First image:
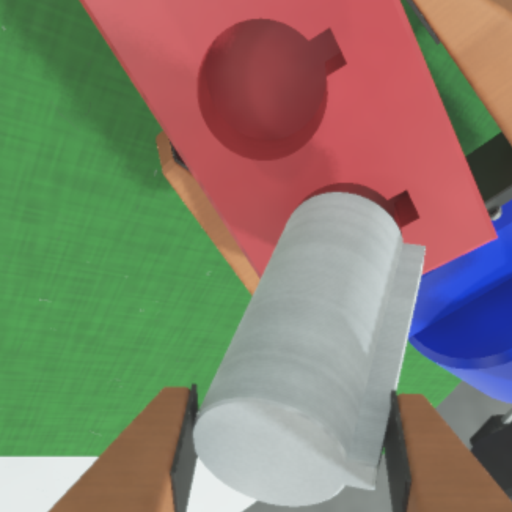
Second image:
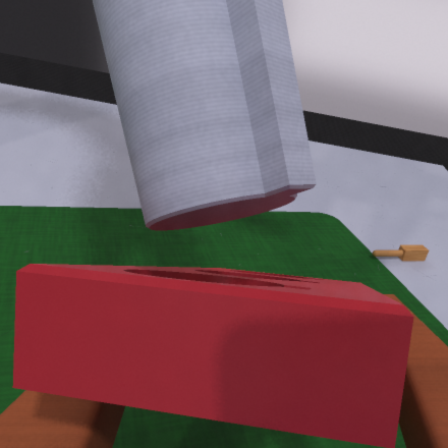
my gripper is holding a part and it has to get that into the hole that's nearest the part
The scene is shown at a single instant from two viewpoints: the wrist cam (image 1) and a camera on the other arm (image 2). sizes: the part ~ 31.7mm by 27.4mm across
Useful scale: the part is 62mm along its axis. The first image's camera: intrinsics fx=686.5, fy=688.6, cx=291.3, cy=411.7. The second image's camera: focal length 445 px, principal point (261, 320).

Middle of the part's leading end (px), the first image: (343, 247)
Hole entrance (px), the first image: (343, 240)
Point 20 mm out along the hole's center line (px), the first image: (346, 277)
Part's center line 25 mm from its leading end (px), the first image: (318, 317)
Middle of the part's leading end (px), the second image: (222, 214)
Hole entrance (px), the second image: (206, 277)
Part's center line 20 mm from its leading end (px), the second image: (198, 99)
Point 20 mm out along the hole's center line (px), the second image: (216, 160)
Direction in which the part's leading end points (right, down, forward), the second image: [0.20, 0.97, 0.13]
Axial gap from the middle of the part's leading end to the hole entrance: 11 mm
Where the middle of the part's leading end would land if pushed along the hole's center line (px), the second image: (217, 277)
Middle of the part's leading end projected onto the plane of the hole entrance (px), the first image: (341, 227)
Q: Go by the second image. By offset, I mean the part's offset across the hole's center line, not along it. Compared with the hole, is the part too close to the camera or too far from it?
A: Too far
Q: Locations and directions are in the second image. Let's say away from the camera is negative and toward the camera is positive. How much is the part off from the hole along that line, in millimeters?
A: -3 mm
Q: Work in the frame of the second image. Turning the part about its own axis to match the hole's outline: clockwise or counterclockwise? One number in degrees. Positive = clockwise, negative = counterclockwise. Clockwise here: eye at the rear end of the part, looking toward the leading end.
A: -31
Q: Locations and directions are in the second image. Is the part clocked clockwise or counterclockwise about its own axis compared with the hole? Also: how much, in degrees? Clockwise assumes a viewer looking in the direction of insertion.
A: 31 degrees clockwise
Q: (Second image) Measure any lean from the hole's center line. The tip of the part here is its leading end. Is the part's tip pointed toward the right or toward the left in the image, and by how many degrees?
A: Toward the right, 17°
